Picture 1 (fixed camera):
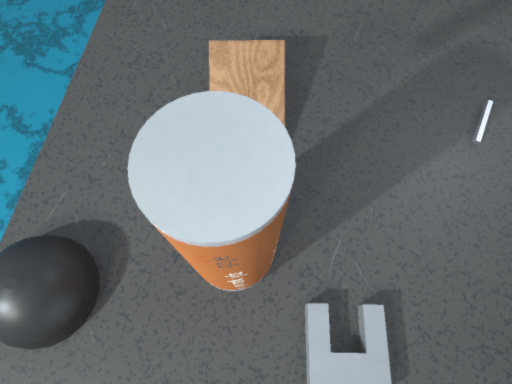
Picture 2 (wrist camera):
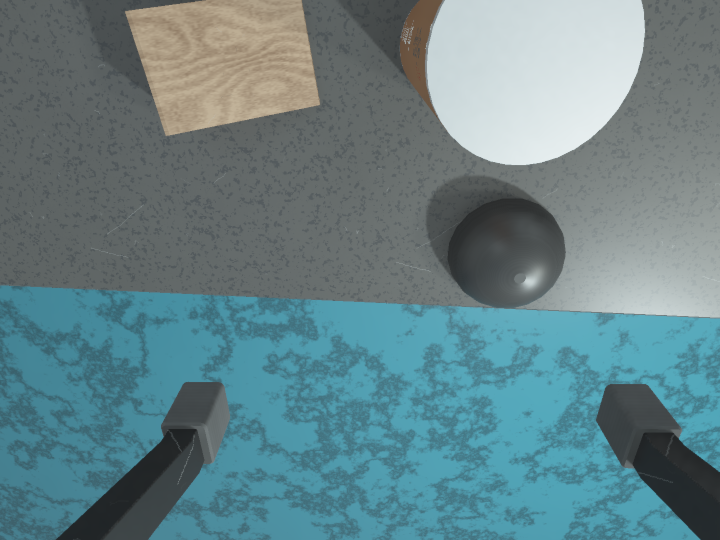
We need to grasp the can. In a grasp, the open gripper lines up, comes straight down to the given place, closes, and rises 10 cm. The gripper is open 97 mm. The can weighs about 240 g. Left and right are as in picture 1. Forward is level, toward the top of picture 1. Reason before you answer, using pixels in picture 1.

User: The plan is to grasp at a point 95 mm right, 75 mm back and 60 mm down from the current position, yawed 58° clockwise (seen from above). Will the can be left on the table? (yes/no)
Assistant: Open fingertips: (138, 346) and (393, 226)
Their height above the table: 110 mm
Way in: clear.
Between the pads: nothing. They close 8 mm to the side of it.
Answer: yes
